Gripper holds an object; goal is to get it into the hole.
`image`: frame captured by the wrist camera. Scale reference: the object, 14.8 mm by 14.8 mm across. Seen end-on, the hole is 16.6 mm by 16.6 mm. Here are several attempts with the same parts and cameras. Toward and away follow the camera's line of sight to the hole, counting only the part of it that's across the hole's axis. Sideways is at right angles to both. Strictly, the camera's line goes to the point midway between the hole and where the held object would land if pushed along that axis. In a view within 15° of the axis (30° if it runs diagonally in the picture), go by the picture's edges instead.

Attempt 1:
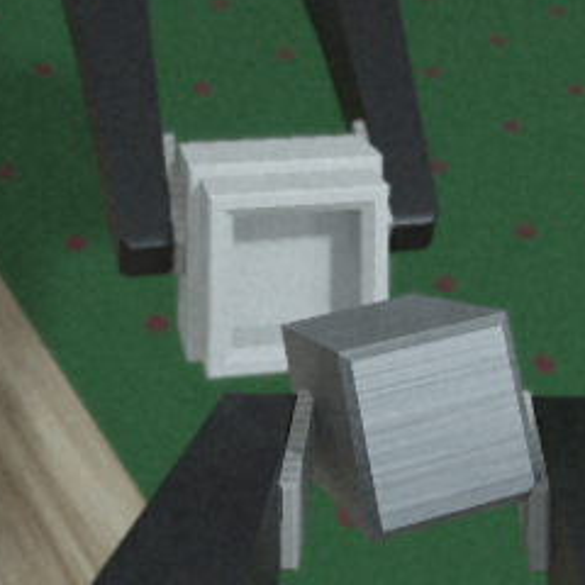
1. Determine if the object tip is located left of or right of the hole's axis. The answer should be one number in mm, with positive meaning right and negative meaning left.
0

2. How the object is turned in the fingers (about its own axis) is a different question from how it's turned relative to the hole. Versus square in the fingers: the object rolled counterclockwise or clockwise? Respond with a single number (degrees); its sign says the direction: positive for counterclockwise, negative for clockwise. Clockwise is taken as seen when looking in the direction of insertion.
12

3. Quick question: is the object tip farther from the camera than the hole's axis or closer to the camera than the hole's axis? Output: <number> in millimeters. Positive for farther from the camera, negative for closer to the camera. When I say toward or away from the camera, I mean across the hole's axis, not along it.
3

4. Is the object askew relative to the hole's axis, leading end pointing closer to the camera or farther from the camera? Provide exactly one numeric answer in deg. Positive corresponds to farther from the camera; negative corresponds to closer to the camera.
15

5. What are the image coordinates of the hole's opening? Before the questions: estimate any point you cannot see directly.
(299, 281)

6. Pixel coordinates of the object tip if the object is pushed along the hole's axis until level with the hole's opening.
(313, 298)

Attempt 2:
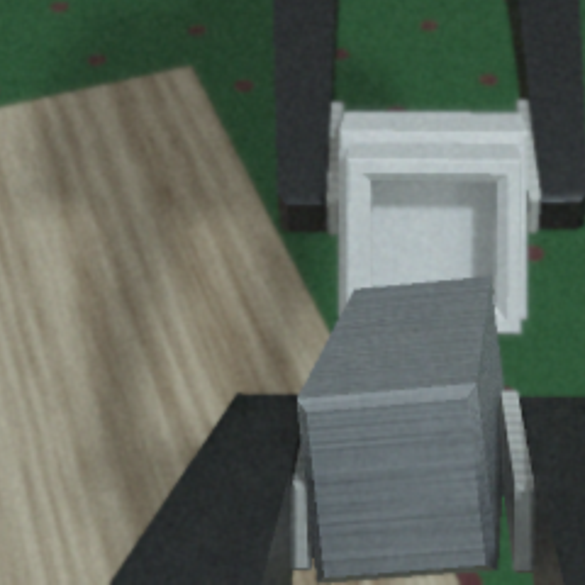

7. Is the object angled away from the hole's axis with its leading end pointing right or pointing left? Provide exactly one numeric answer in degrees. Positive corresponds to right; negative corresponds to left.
5

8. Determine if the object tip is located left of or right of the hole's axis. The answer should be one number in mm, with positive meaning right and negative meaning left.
-1

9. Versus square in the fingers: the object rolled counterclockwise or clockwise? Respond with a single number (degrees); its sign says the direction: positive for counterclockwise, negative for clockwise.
7

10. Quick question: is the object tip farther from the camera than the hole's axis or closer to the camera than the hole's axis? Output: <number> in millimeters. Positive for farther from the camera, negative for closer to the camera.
2

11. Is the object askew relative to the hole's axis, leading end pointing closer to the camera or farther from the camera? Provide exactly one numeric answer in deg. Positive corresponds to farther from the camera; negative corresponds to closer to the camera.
4

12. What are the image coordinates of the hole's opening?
(433, 247)

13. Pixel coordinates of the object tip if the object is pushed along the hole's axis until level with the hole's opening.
(428, 261)

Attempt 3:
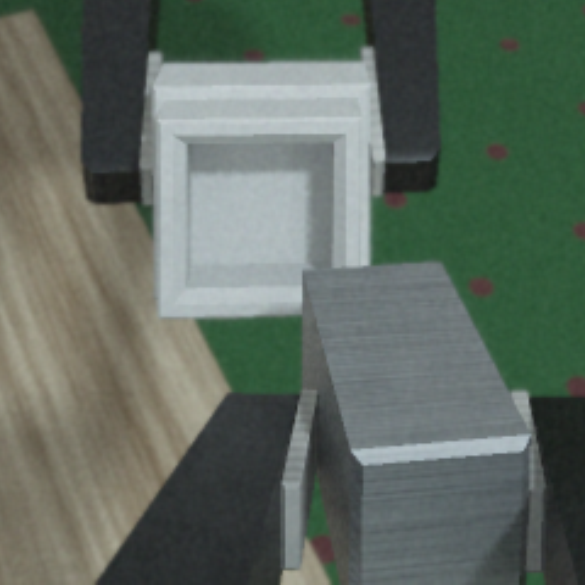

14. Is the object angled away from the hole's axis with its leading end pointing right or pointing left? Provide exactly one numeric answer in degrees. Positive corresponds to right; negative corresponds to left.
-6

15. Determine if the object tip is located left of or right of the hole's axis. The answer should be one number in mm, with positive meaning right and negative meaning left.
11

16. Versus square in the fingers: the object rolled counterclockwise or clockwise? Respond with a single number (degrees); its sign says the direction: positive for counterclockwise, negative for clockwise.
-1

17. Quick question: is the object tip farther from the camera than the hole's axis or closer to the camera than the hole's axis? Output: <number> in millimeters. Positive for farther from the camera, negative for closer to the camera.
10

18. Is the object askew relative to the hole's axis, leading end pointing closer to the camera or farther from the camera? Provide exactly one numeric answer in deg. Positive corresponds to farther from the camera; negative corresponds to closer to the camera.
-3

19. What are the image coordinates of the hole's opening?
(260, 219)

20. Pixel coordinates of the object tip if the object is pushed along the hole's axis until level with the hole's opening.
(365, 294)
